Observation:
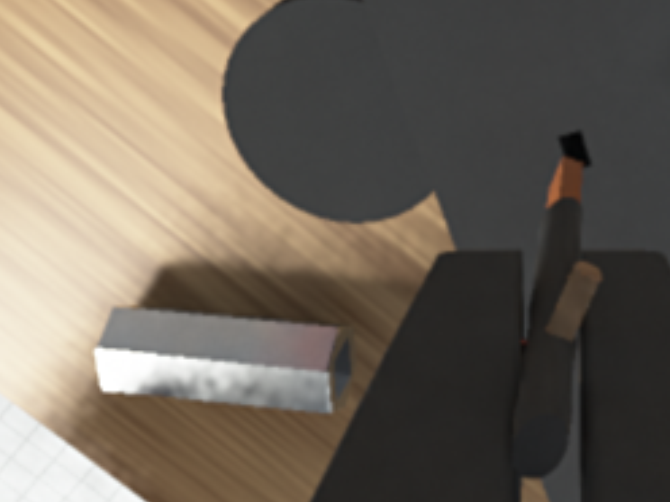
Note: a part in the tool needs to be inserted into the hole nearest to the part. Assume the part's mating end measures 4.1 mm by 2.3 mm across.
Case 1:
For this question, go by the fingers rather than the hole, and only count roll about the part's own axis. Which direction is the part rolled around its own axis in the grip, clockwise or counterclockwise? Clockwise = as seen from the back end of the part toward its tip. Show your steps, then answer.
Across its tip, its midline runs from (556, 171) to (576, 179)
Square in the fingers, that would run from (555, 175) to (576, 175)
So it's rolled about 21° clockwise
Answer: Clockwise
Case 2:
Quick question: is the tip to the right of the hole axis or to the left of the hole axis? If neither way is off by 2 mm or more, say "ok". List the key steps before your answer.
Tip at (566, 175), hole at (575, 151)
Gap along the axis ≈ 9.0 mm
Pushed straight in, it lands at (566, 145)
Its miss has a component of 8.9 px left
Scale that way ≈ 8.65 px/mm
Offset = 8.9 / 8.65 = 1.0 mm
Answer: ok
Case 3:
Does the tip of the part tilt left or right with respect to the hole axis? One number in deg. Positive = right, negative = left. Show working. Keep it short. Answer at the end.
Tip at (566, 175)
30 mm back along its center line: (552, 314)
If it were straight, that would be at (567, 313)
The difference has a component of 14.5 px left
At about 11.79 px/mm, that's 14.5 / 11.79 = 1.2 mm
Its back end leans asin(1.2 / 30) = 2° that way, so its tip points right
Answer: +2
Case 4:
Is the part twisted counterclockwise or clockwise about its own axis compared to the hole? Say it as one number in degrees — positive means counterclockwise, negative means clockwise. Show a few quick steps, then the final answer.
Across its tip, its midline runs from (556, 171) to (576, 179)
Matched to the hole, that would run from (556, 178) to (576, 172)
So it's rolled about 38° clockwise
Answer: -38
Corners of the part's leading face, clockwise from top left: (563, 155), (582, 163), (569, 195), (549, 187)
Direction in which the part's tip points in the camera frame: [0.05, -0.35, 0.93]
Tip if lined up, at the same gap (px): (575, 181)
